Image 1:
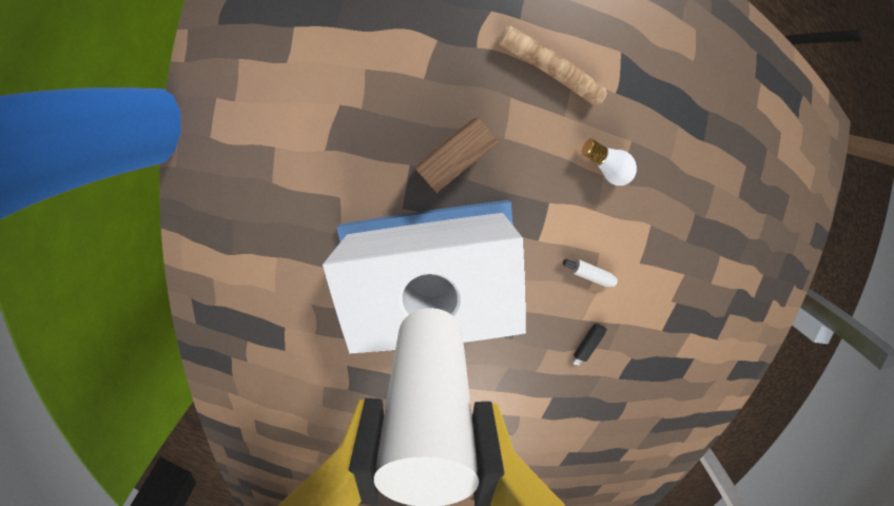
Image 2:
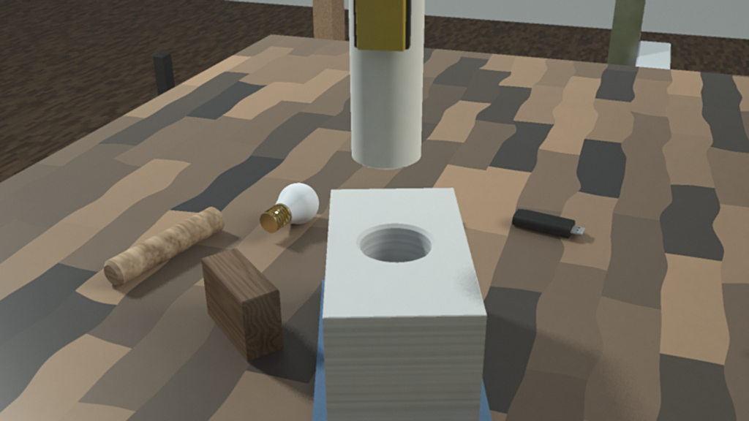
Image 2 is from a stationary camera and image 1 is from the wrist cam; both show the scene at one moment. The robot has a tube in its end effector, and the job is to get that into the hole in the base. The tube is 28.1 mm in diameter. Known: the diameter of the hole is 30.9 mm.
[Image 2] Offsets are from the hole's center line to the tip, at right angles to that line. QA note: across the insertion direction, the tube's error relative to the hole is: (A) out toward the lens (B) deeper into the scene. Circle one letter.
B
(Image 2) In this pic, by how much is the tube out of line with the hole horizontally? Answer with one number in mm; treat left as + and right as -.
+4.1 mm
